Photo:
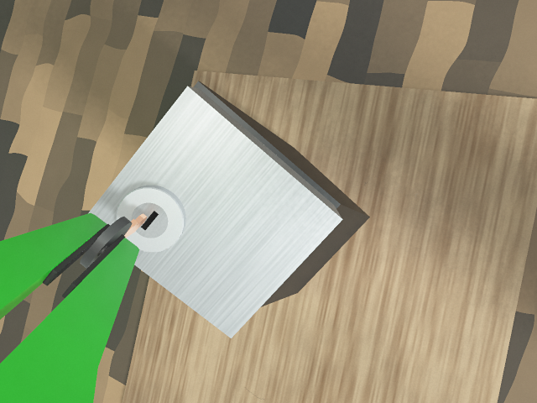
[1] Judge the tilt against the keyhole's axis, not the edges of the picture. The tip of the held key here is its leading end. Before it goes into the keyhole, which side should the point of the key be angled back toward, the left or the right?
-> It should be angled back toward the left.
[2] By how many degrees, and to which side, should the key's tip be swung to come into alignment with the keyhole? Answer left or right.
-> 2 degrees, left
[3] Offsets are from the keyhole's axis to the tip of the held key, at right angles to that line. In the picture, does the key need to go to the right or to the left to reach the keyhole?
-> It needs to go to the right.
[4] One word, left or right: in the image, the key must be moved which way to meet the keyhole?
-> right
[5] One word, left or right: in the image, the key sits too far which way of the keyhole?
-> left
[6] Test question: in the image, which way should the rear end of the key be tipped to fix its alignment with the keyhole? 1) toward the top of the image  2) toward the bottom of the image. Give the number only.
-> 2
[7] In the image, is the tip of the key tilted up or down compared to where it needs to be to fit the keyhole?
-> down
